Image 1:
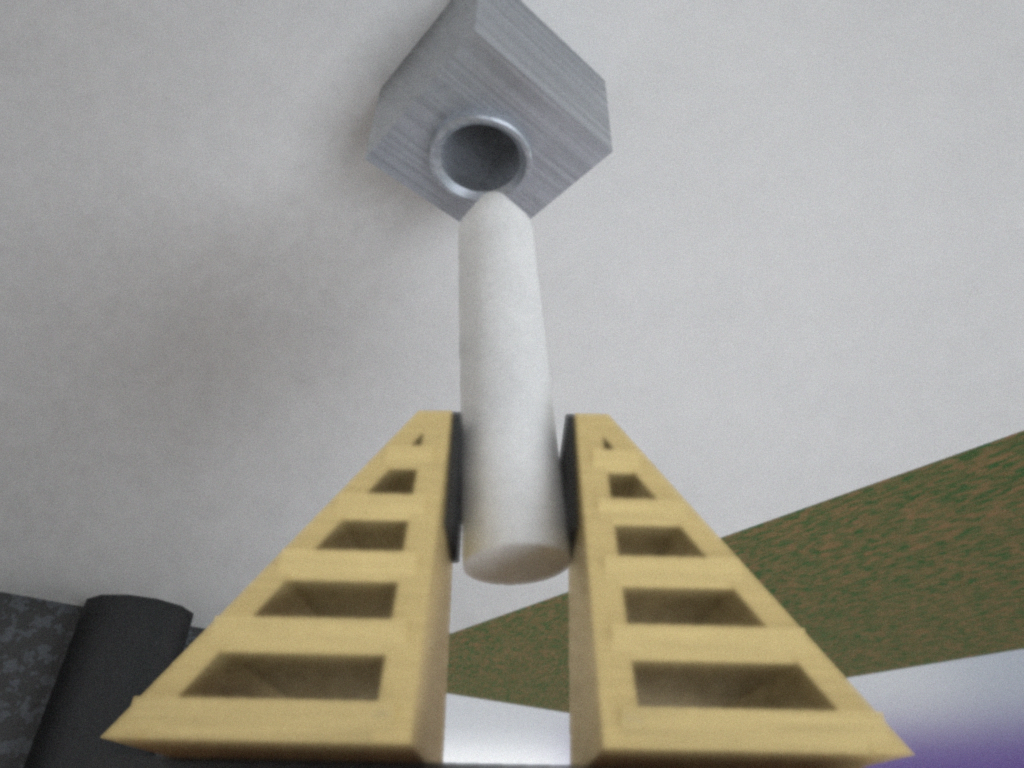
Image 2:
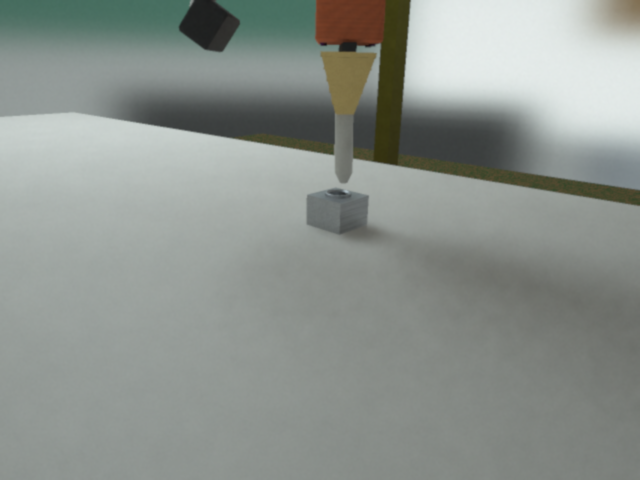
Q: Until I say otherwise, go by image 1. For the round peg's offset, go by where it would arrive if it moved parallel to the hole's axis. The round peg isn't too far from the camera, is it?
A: Yes, it is.

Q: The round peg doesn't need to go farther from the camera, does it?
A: No, it doesn't.

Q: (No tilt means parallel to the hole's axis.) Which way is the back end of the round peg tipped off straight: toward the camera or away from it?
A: The back end is tipped toward the camera.

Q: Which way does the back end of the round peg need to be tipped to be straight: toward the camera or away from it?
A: The back end needs to be tipped away from the camera.

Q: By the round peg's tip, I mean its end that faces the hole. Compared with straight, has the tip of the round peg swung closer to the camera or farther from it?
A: farther

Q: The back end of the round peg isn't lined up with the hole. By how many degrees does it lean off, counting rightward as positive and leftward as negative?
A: +4°

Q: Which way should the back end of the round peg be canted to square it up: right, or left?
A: It should be canted left.

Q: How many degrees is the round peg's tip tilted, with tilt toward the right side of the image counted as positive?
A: -4°

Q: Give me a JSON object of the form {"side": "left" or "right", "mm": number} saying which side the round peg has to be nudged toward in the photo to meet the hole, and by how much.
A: {"side": "left", "mm": 3.1}

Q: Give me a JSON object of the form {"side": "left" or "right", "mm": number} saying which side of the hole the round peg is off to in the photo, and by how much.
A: {"side": "right", "mm": 3.1}
